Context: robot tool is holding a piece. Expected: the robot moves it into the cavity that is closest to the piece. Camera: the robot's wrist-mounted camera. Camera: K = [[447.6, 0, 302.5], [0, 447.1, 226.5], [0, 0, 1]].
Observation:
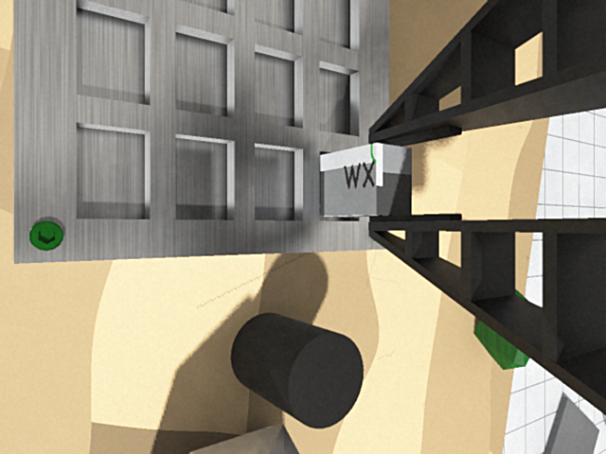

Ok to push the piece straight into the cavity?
Not yet. Shift the piece 1.0 mm farther from the camera. Then guide it straight in.

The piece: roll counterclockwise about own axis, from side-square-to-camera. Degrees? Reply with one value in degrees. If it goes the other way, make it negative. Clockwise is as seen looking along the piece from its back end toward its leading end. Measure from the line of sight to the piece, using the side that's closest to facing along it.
-8.1

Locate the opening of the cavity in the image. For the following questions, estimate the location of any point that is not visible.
(340, 187)

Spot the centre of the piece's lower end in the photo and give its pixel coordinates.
(337, 186)

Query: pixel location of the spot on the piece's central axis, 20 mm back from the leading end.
(385, 181)

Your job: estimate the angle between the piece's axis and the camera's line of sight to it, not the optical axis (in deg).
38.8°

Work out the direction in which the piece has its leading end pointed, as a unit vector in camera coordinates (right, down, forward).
[-0.56, 0.00, 0.83]

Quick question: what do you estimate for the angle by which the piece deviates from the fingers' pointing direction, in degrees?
0.0°

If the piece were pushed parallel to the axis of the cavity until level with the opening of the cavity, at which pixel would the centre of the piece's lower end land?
(337, 187)
